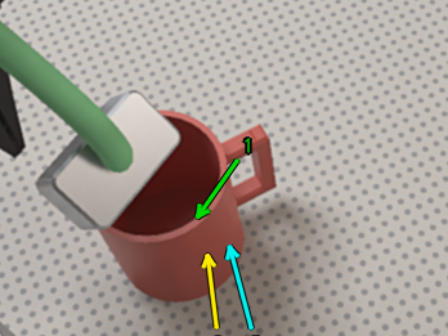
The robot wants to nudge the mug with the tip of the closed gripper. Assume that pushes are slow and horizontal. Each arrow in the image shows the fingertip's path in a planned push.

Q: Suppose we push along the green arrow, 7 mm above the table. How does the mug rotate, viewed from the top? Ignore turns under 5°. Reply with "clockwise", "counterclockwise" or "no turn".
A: no turn
